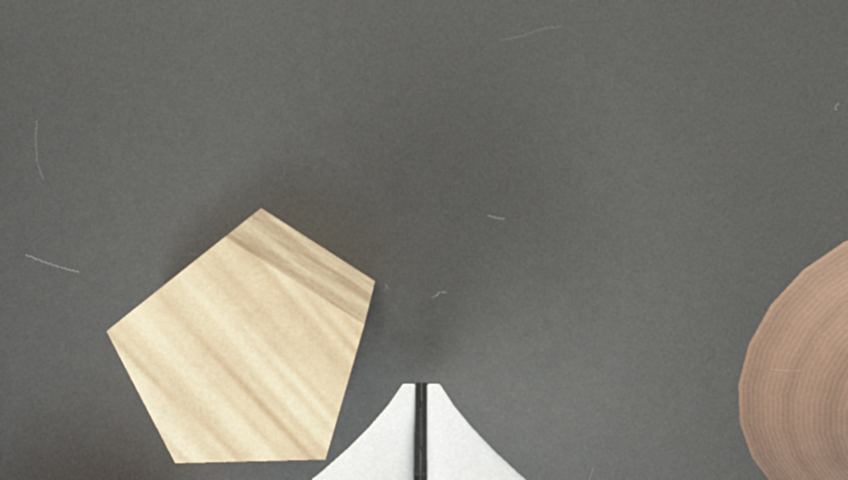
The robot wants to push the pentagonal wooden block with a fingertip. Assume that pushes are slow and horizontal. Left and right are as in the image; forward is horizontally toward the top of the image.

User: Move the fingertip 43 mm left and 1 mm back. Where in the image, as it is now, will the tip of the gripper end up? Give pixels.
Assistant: [224, 408]

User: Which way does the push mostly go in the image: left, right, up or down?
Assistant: left

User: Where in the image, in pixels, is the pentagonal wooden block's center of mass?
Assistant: [257, 339]

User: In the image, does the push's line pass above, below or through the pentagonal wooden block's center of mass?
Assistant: Below it

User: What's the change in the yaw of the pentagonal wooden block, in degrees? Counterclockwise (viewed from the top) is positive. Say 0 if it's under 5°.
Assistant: -52

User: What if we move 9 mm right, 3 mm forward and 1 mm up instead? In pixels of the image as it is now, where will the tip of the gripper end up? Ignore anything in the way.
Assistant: [462, 397]

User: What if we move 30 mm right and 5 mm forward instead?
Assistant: [561, 384]
